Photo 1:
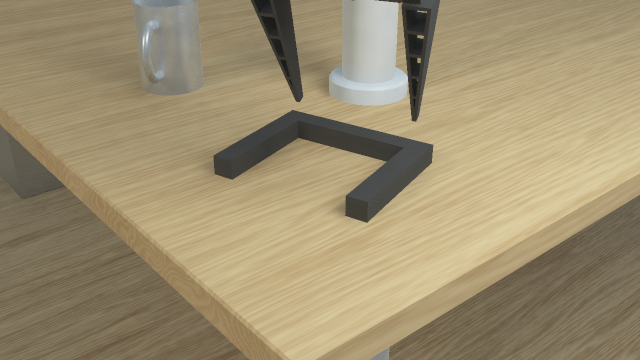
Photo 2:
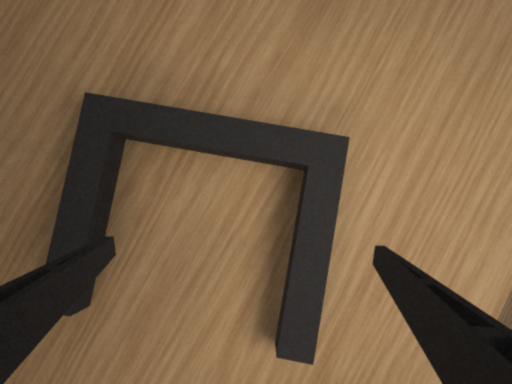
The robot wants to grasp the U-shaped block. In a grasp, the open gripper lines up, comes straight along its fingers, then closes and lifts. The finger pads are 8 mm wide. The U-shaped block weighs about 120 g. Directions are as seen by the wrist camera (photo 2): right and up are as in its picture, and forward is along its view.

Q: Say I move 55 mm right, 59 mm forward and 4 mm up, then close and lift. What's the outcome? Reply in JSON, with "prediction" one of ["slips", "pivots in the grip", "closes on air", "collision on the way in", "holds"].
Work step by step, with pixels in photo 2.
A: Open fingertips: [256, 220] and [427, 226]
Their height above the table: 7 mm
Way in: clear.
The fingers overlap it by 14 mm from their tips.
Width at the pads: 20 mm
Once gripped, the pads press on it about 5° from head-on.
Weight: about 120 g
Center of mass: [203, 194]
The pads can hold that.
Answer: {"prediction": "holds"}

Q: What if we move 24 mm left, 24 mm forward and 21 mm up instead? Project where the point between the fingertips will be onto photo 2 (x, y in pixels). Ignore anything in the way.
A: [194, 194]

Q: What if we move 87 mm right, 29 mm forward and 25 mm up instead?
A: [427, 187]
